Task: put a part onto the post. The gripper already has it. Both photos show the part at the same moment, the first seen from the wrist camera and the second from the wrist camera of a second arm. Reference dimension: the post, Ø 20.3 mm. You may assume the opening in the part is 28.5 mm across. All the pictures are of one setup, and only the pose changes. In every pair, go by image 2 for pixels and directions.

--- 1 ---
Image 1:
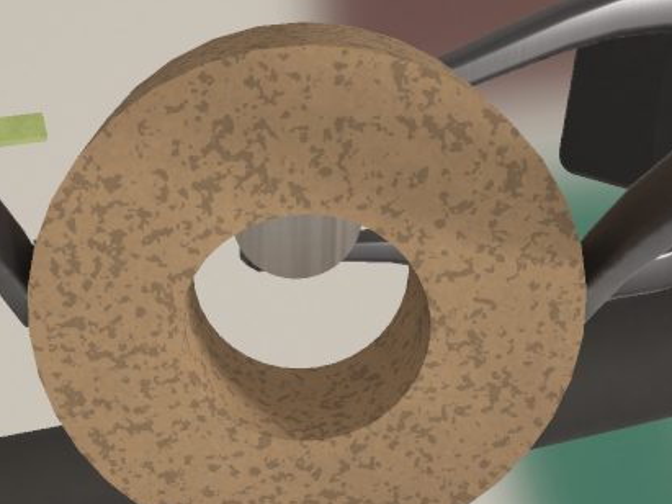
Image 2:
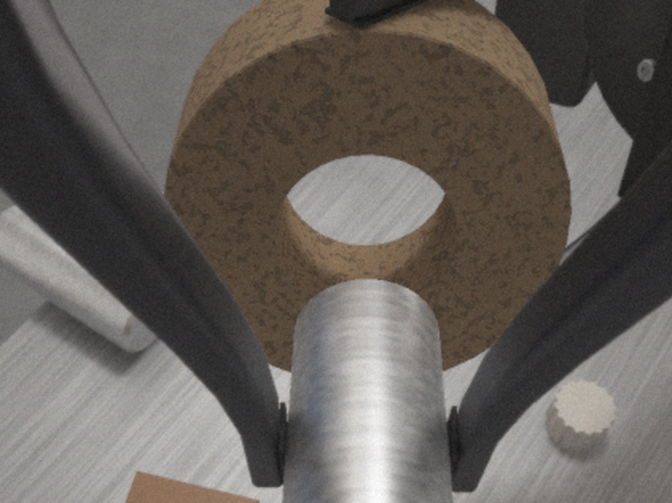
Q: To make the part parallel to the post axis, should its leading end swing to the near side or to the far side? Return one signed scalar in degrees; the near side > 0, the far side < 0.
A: 0
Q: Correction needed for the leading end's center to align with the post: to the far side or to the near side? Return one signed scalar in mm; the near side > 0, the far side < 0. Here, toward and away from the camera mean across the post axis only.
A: 0
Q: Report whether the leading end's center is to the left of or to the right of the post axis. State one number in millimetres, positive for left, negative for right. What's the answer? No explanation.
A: 0
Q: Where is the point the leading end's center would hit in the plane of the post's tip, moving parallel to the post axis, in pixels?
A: (366, 338)

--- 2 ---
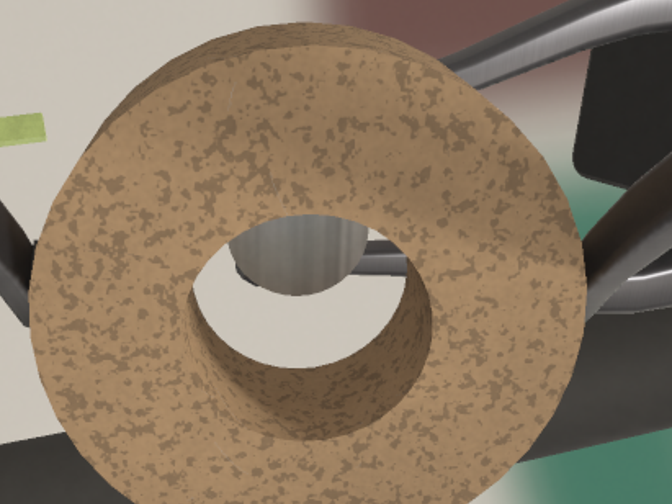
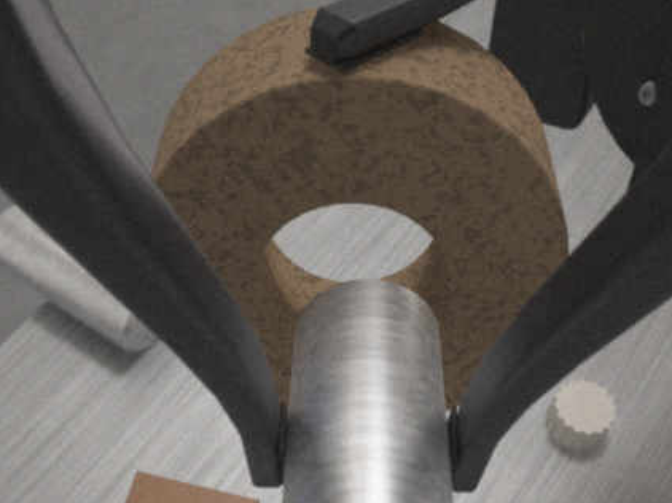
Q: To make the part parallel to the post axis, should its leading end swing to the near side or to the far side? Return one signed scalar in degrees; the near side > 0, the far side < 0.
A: 1
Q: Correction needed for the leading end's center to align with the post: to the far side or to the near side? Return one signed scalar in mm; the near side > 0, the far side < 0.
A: 0
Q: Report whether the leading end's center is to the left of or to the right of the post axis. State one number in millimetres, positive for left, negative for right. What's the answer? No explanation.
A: 2
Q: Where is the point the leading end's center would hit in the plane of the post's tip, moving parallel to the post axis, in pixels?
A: (351, 338)

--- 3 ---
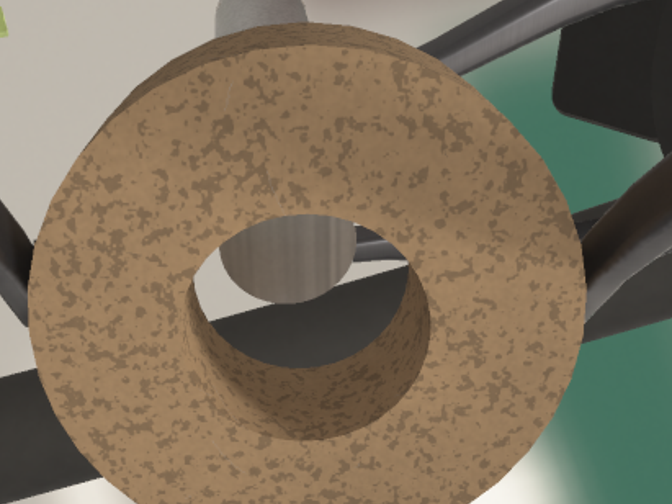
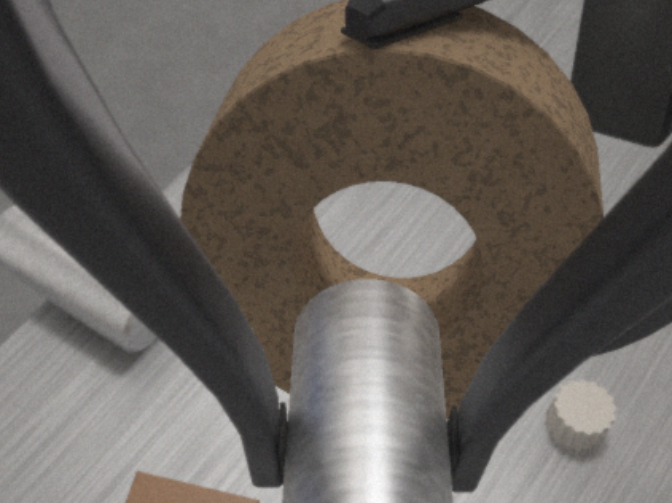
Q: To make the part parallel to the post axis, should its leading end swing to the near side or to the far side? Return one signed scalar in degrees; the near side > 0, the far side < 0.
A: -3
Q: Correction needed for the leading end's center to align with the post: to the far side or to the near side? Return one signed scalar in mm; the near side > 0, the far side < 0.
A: -1
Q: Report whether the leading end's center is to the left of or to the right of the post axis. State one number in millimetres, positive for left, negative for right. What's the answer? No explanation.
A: -3
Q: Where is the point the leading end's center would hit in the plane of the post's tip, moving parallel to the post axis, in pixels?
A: (388, 333)

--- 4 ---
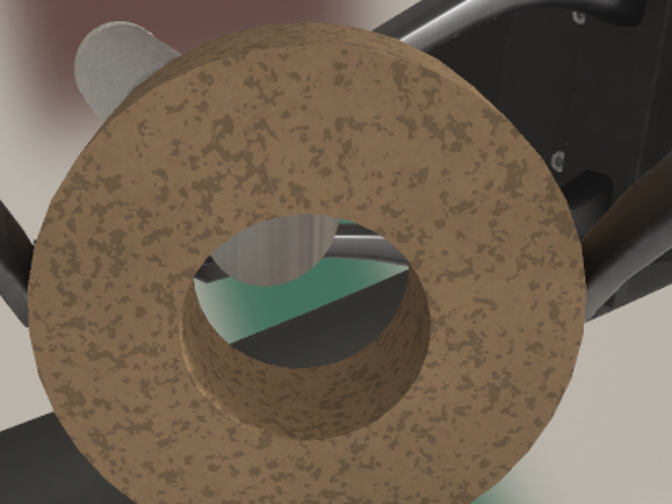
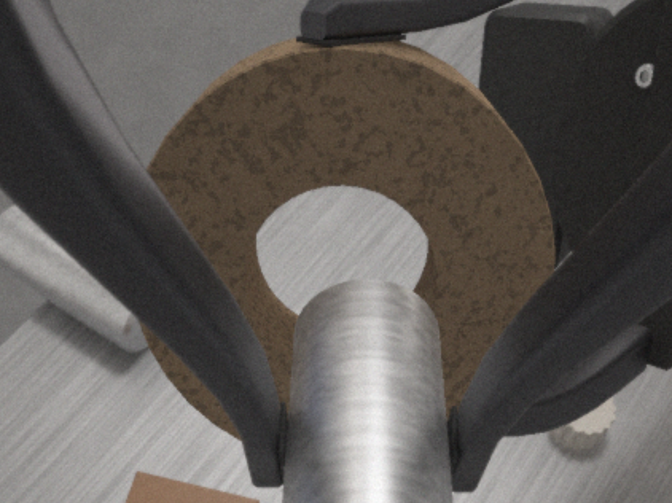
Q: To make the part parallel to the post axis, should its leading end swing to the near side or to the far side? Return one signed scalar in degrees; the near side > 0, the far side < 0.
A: -18
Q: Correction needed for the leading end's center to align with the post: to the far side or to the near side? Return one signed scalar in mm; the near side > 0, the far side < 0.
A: 0
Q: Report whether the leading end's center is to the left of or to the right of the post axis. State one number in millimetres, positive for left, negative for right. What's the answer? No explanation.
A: 4
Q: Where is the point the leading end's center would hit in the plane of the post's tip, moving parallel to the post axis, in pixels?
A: (339, 337)

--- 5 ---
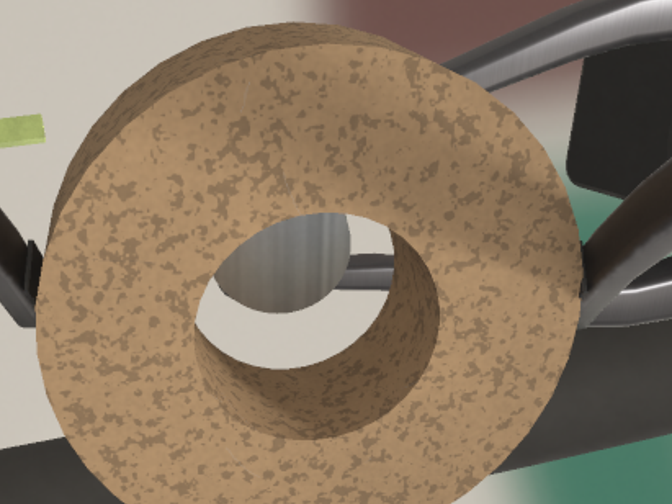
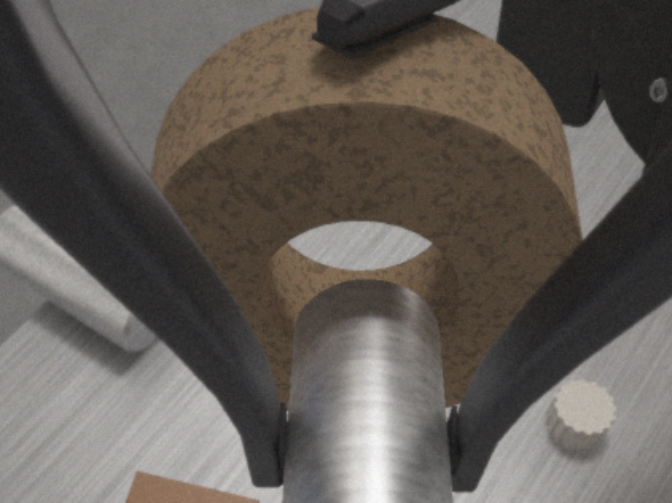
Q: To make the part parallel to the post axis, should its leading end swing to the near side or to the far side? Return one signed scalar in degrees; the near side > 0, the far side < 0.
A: 9
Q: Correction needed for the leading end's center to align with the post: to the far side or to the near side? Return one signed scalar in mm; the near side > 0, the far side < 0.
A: -2
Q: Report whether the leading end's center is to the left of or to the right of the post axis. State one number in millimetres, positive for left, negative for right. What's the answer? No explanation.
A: 1
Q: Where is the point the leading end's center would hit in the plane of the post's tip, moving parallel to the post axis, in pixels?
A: (359, 329)

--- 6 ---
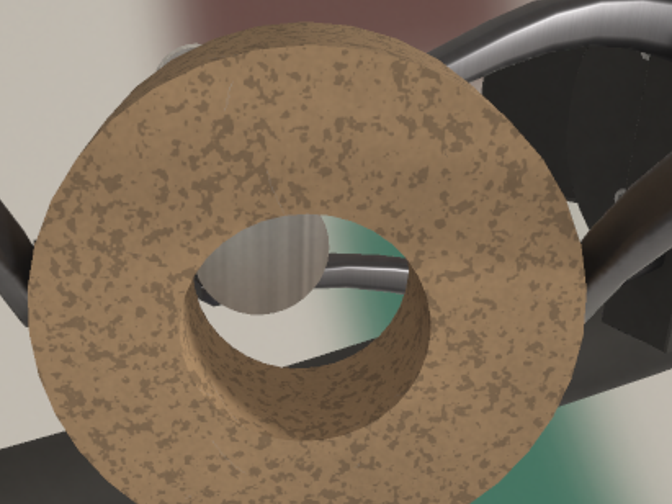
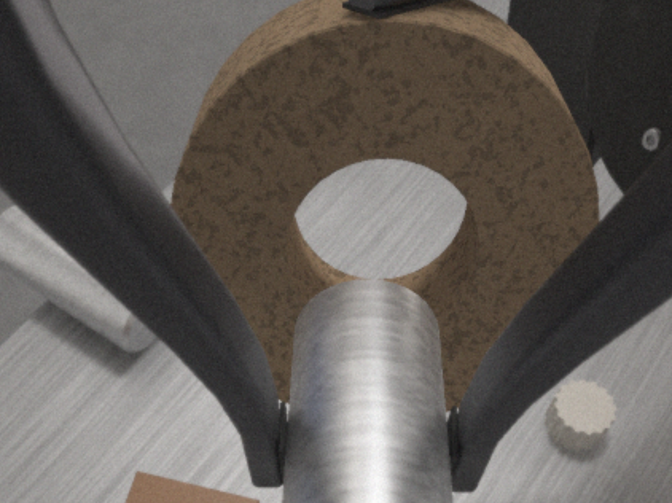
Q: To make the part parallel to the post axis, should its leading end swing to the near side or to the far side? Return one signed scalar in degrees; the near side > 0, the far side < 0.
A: -9
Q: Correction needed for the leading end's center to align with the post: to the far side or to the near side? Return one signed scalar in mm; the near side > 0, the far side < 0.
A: -3
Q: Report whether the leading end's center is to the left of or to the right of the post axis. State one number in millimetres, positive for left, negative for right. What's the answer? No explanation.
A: -3
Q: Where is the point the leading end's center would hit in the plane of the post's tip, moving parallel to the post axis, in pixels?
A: (384, 321)
